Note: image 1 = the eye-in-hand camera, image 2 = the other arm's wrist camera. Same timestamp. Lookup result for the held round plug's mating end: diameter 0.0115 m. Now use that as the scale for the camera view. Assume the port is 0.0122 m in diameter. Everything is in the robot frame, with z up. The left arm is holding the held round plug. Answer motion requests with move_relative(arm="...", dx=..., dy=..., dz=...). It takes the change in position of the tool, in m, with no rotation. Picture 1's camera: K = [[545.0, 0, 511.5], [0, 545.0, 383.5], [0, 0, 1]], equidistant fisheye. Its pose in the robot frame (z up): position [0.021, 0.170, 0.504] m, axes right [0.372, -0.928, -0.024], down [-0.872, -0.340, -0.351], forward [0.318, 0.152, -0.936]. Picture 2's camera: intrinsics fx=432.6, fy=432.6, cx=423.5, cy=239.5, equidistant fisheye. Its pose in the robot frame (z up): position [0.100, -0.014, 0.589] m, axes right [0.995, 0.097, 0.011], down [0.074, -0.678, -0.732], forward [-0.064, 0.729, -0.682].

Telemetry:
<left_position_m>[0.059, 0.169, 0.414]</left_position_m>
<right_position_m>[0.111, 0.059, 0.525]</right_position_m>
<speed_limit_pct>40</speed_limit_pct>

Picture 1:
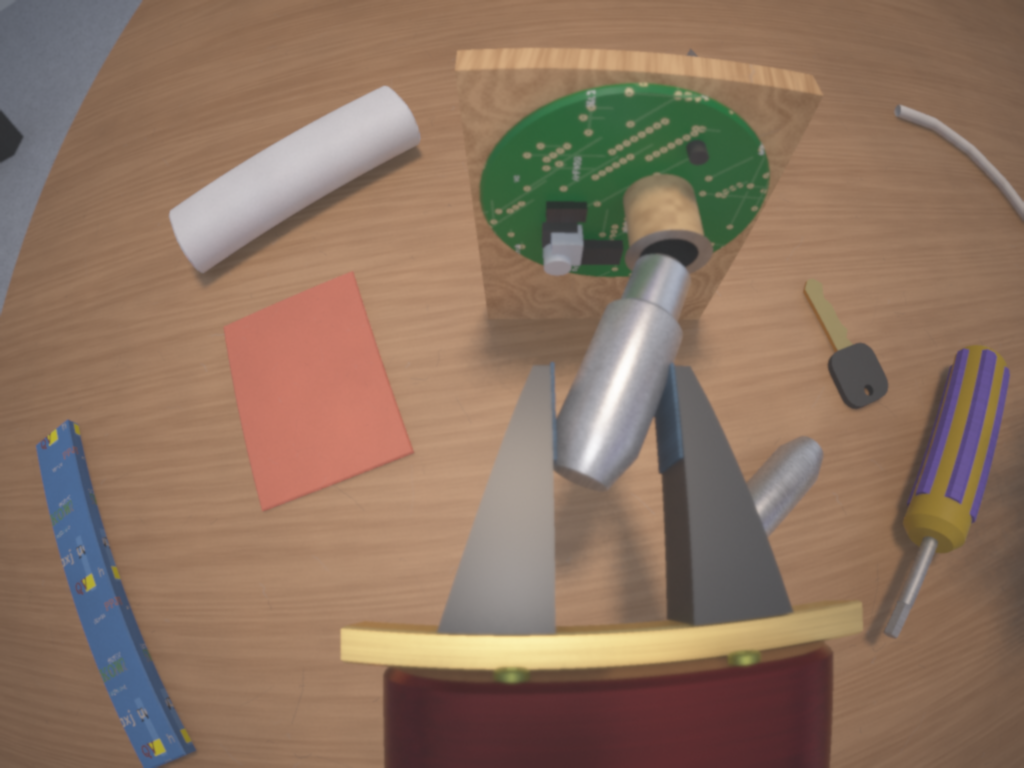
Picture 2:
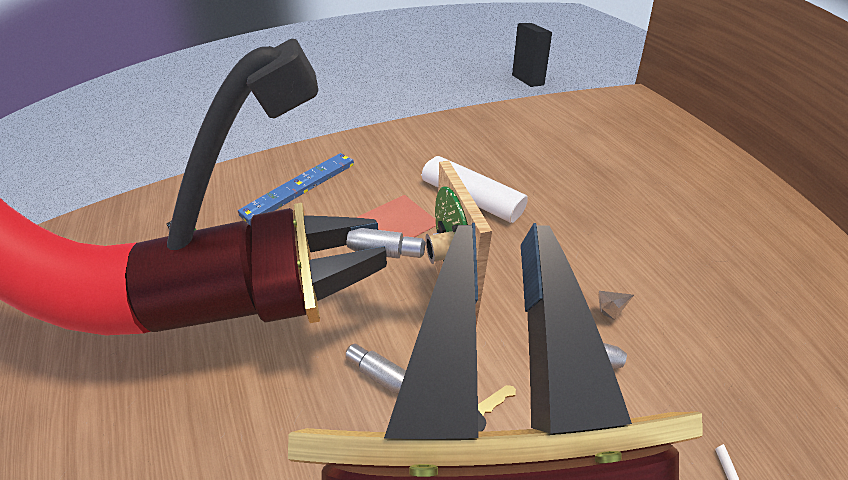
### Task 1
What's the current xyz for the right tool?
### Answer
[0.111, 0.059, 0.525]
